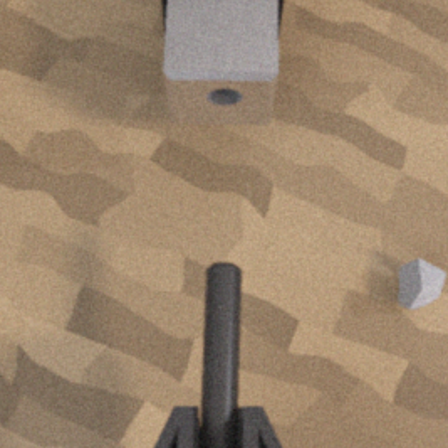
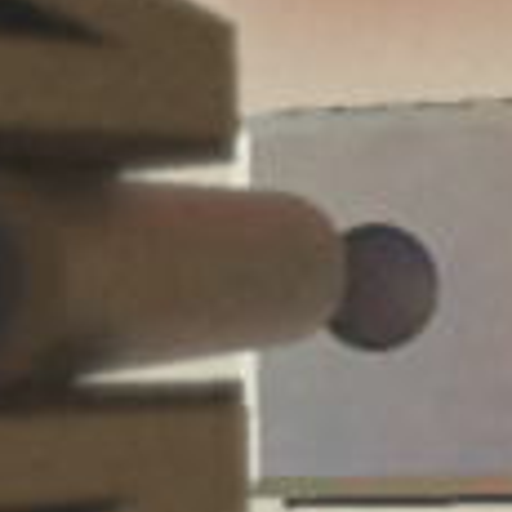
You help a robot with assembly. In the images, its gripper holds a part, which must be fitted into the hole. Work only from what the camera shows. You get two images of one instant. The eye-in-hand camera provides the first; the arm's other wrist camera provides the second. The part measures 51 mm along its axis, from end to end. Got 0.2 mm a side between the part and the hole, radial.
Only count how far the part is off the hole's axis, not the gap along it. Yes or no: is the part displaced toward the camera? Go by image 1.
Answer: No
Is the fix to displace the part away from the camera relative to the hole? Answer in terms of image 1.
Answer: No
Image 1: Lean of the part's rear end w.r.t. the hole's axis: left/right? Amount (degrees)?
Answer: Left, 1 degree
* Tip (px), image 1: (224, 265)
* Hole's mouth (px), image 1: (224, 97)
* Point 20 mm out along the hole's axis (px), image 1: (223, 175)
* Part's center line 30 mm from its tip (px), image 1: (219, 403)
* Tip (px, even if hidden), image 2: (275, 268)
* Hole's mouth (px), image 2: (375, 287)
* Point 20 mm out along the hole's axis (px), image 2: (317, 283)
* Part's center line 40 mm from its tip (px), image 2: (39, 276)
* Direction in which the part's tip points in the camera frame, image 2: [0.28, -0.02, 0.96]
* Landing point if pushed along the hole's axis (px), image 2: (400, 280)
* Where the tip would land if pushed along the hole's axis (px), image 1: (226, 100)
